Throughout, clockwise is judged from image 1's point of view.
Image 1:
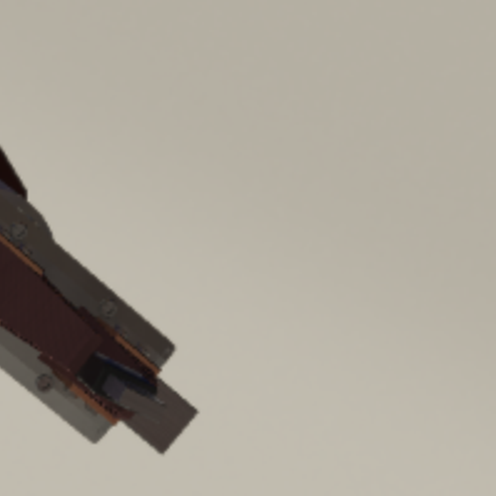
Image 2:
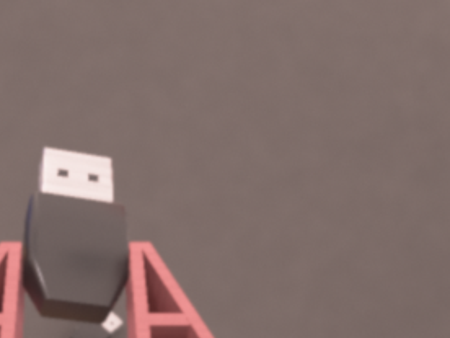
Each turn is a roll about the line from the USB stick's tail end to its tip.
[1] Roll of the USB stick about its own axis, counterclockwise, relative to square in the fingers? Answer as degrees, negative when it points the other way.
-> 13
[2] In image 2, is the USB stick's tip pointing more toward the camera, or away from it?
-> Away
